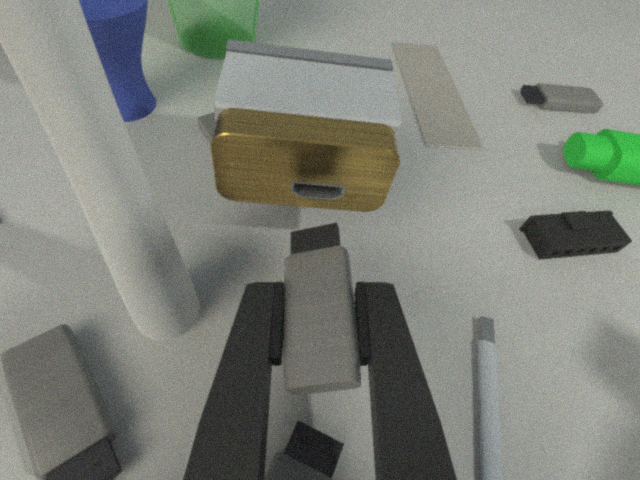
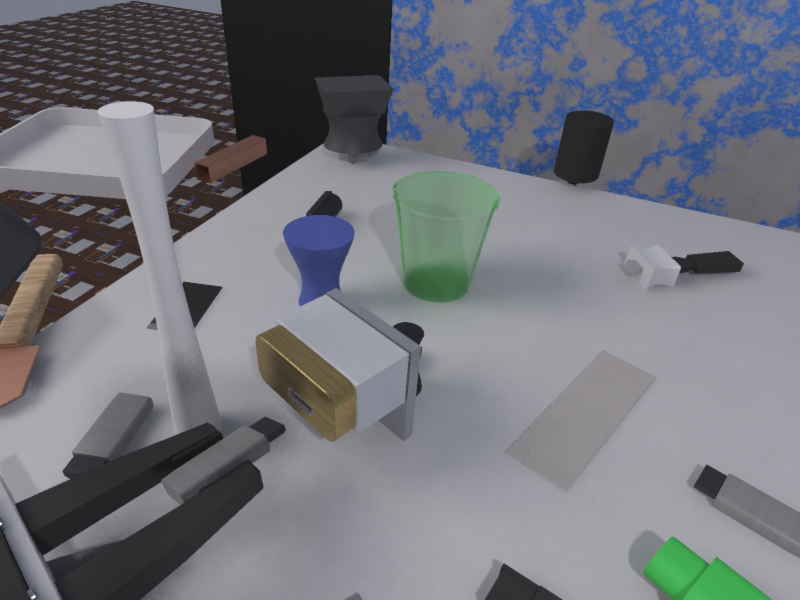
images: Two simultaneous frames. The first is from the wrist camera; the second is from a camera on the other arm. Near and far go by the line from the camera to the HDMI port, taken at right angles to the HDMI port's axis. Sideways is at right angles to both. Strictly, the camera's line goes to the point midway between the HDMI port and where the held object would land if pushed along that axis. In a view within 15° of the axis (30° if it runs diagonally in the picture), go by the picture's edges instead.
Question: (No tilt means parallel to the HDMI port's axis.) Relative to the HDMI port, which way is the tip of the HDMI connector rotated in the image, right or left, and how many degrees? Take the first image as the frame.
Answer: Left, 3 degrees

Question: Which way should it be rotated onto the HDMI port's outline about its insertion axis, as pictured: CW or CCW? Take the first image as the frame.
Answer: CW

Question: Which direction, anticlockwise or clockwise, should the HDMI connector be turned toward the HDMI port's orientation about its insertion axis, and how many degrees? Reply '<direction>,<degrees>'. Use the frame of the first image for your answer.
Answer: clockwise,23

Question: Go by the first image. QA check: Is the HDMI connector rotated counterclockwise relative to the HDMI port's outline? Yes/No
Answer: Yes

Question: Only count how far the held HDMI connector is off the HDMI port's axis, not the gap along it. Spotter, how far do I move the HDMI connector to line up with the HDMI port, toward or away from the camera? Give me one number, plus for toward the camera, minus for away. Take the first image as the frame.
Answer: +4.1 mm

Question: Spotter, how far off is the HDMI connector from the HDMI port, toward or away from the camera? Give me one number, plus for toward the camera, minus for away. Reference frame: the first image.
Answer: -4.1 mm
